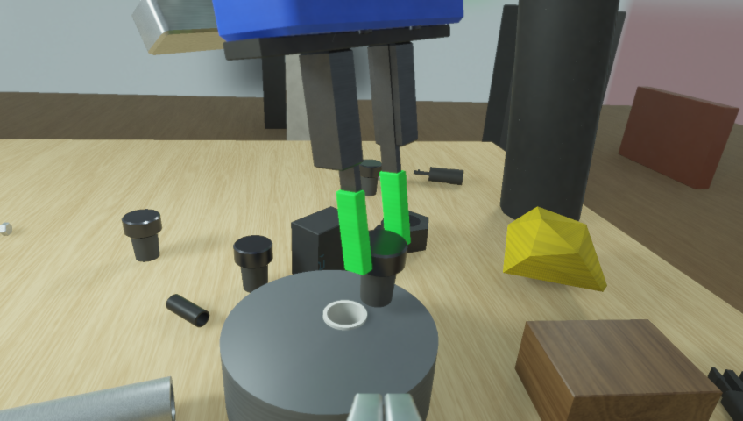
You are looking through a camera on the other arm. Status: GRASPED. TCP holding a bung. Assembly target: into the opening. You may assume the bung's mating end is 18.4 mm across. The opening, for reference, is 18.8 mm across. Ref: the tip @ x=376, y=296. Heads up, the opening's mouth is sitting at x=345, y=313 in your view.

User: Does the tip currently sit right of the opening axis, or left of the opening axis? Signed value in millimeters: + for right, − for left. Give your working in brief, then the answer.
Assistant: Tip at x=376, y=296, opening at x=345, y=313
Gap along the axis ≈ 5.7 mm
Pushed straight in, it lands at x=375, y=305
Its miss has a component of 29.8 px right
Scale that way ≈ 1.91 px/mm
Offset = 29.8 / 1.91 = 15.6 mm
Final answer: +15.6
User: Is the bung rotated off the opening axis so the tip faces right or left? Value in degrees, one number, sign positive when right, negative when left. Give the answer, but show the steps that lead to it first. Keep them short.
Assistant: Tip at x=376, y=296
30 mm back along its center line: x=381, y=248
If it were straight, that would be at x=379, y=246
The difference has a component of 1.5 px right
At about 2.01 px/mm, that's 1.5 / 2.01 = 0.7 mm
Its top leans asin(0.7 / 30) = 1° that way, so its tip points left
Final answer: -1
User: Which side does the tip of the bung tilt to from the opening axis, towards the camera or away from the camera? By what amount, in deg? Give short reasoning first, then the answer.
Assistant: If it were straight, the bung would be seen about 55° from end-on
It's seen about 51° from end-on
Its top leans 55 - 51 = 4° towards the camera, so its tip points away from the camera
Final answer: Away, 4°
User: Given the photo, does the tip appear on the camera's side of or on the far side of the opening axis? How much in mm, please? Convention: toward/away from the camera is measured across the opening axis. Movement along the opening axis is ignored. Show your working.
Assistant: Tip at x=376, y=296, opening at x=345, y=313
Gap along the axis ≈ 5.7 mm
Pushed straight in, it lands at x=375, y=305
Its miss has a component of 9.1 px away from the camera
Scale that way ≈ 1.17 px/mm
Offset = 9.1 / 1.17 = 7.8 mm
Final answer: Far side, 7.8 mm
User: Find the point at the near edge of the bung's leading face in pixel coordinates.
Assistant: x=375, y=307
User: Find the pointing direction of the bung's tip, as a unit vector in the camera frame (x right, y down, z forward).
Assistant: [-0.08, 0.88, 0.47]
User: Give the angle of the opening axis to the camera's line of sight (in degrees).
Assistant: 53°
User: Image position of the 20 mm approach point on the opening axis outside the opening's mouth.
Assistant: x=346, y=280
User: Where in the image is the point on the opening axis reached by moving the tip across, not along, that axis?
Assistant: x=345, y=304
